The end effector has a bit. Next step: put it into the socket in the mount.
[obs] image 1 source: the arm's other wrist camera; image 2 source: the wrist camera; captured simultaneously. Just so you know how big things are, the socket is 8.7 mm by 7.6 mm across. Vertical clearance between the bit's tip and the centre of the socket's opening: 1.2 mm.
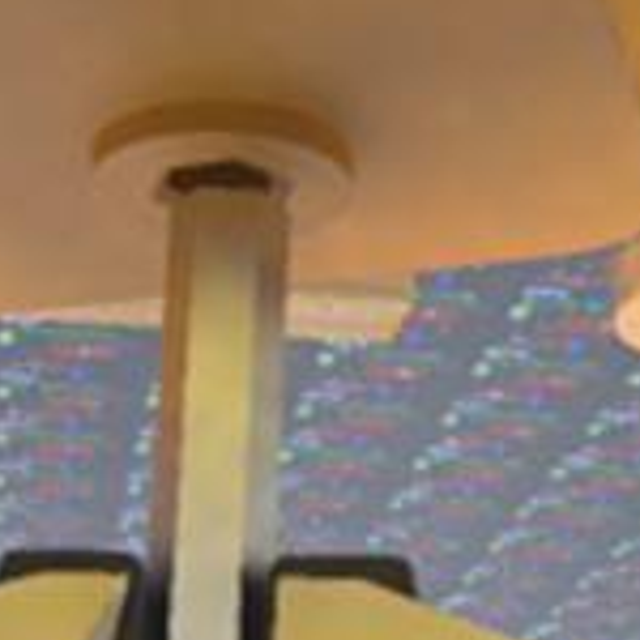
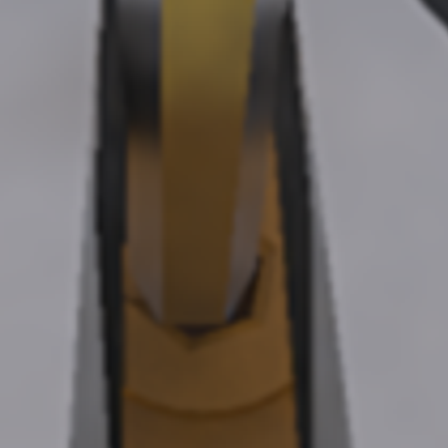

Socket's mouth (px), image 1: [221, 191]
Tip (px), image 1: [230, 205]
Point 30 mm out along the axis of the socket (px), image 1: [209, 609]
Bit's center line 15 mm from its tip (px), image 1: [219, 409]
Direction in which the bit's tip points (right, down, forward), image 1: [0.05, -0.97, 0.26]
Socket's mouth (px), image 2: [202, 273]
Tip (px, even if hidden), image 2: [191, 271]
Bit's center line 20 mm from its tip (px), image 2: [195, 170]
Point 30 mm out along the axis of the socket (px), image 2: [196, 102]
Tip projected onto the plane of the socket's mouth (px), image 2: [191, 277]
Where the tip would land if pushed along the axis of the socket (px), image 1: [231, 190]

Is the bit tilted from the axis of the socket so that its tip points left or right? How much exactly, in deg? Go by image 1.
2° right

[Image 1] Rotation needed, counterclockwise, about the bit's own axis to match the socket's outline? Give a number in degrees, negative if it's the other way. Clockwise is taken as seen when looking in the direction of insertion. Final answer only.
19

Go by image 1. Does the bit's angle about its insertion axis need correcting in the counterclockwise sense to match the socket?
Yes.

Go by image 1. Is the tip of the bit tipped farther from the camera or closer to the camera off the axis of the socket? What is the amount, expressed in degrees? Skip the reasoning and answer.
1° farther

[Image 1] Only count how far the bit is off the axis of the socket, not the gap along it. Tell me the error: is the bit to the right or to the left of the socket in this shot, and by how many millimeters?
To the right, 1 millimeter

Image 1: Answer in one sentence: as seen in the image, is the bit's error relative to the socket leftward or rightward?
Its error is rightward.

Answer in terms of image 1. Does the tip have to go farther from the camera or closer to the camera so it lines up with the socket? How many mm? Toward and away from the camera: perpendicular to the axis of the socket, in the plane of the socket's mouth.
0 mm

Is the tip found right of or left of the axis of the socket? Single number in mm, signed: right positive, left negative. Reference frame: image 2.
-1

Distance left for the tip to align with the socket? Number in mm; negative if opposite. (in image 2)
-1

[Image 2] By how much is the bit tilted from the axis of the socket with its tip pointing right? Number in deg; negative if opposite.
-2

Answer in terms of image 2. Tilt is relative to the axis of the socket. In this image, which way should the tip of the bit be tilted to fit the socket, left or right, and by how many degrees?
Right, 2 degrees
